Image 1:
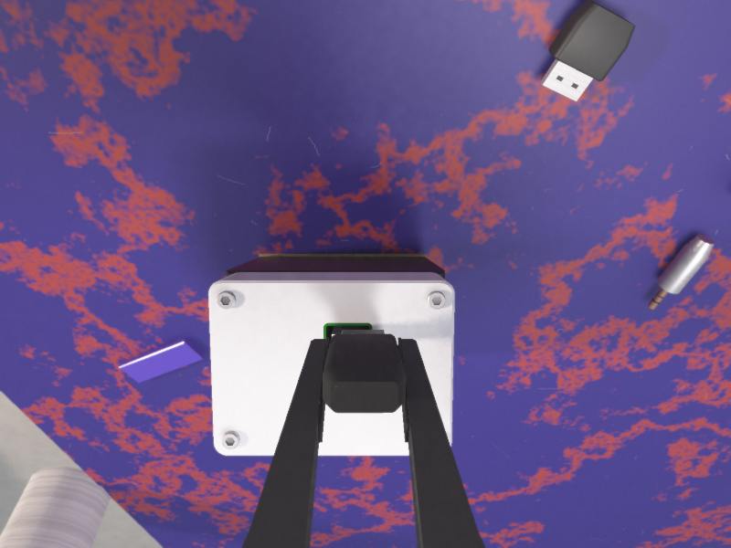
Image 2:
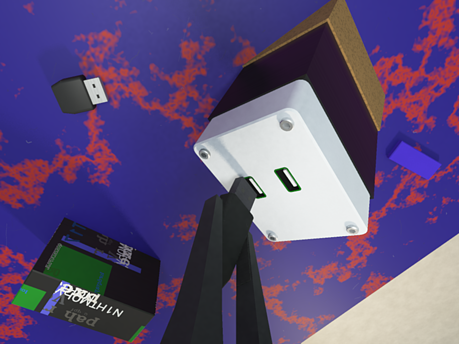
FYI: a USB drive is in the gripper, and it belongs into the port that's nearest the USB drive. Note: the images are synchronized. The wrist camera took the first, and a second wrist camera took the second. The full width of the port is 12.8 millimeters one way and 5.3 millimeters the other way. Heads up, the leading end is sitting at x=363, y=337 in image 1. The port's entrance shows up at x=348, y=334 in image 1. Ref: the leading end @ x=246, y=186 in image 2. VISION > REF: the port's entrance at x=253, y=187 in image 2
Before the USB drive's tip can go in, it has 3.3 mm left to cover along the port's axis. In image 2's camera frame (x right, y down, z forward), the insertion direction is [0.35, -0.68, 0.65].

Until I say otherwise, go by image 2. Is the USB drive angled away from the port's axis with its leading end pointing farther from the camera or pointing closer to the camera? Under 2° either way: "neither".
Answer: neither

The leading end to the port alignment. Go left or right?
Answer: Right

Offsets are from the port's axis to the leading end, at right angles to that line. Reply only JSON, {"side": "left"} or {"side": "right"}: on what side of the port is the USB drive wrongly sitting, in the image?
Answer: {"side": "left"}

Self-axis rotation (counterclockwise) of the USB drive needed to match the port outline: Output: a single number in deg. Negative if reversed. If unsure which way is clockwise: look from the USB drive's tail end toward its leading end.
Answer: 0

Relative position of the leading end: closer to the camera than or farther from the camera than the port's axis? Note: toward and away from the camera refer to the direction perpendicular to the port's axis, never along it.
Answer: Closer
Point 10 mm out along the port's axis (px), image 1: x=346, y=343
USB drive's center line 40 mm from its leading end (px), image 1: x=364, y=384
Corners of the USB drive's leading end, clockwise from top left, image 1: x=341, y=329, x=384, y=329, x=384, y=344, x=342, y=344
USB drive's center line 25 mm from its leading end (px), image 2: x=226, y=230
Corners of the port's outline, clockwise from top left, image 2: x=241, y=179, x=250, y=176, x=265, y=196, x=256, y=197
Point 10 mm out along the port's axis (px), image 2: x=246, y=203
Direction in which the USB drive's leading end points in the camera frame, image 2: [0.35, -0.67, 0.65]
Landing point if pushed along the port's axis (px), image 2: x=248, y=181
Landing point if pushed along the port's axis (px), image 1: x=363, y=334
